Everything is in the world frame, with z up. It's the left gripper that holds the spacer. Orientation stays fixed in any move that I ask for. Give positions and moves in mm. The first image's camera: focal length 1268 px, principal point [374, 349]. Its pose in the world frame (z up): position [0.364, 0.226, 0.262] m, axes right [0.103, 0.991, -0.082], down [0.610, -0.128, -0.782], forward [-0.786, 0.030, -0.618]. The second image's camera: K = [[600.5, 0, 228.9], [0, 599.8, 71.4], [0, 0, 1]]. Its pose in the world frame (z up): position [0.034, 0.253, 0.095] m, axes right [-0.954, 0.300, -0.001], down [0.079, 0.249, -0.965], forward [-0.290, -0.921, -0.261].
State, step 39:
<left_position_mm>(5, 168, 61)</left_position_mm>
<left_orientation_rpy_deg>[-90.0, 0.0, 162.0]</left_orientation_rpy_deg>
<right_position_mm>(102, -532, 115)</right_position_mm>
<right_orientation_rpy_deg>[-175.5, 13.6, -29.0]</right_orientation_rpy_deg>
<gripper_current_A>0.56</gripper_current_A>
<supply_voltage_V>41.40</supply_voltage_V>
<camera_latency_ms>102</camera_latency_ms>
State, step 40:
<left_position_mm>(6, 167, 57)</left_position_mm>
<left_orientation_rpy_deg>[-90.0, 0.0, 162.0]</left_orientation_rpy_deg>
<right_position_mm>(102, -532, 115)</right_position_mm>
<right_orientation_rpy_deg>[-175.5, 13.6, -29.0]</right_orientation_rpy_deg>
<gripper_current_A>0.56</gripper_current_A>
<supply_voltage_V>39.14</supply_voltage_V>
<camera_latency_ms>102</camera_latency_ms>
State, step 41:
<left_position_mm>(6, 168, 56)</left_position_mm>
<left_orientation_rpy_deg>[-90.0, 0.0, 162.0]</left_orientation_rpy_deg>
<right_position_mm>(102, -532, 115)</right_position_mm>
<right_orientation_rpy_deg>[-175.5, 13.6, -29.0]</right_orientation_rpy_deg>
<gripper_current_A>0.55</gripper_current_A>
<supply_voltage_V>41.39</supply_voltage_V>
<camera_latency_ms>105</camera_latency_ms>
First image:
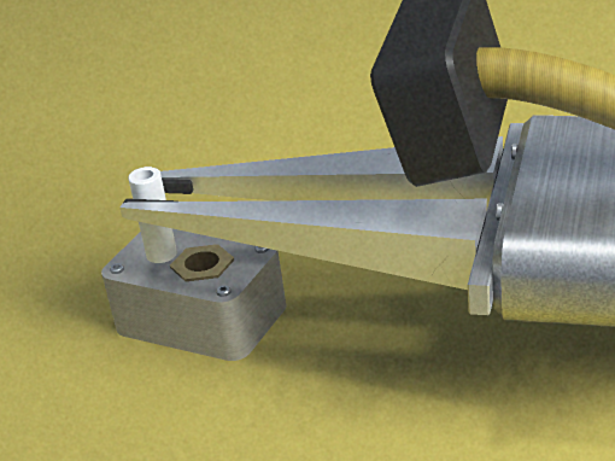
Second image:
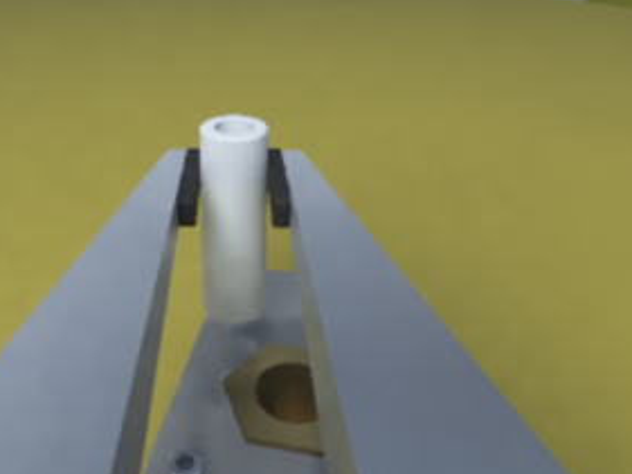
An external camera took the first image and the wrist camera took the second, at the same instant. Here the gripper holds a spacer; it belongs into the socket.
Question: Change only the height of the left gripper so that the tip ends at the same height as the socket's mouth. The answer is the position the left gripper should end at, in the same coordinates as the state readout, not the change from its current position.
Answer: (6, 168, 48)

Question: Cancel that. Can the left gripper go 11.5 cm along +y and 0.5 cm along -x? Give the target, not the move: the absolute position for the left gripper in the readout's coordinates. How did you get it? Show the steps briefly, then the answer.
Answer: Now at (6, 168, 56)
Move by (-5, 115, 0)
x: 6 - 5 = 1
y: 168 + 115 = 283
z: 56 + 0 = 56
=> (1, 283, 56)

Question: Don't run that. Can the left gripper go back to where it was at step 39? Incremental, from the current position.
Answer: (-1, 0, 5)

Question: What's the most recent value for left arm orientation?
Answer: [-90.0, 0.0, 162.0]
